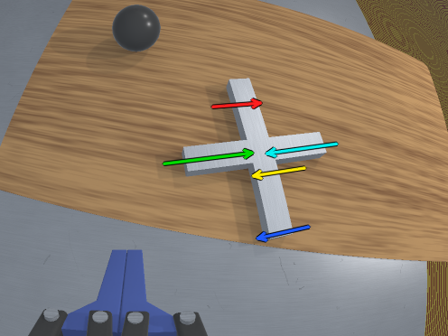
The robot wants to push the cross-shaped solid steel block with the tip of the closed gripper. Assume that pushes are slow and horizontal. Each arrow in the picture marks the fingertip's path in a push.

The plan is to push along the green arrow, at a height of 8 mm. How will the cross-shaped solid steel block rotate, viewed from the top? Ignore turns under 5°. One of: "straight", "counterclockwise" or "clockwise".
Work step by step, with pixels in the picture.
The push goes from (164, 163) to (251, 153).
In the picture, it goes mostly right.
The center of mass is at (258, 152).
The push's line passes through the center of mass.
Pushing right, through the center of mass, slides it with almost no turn.
Answer: straight
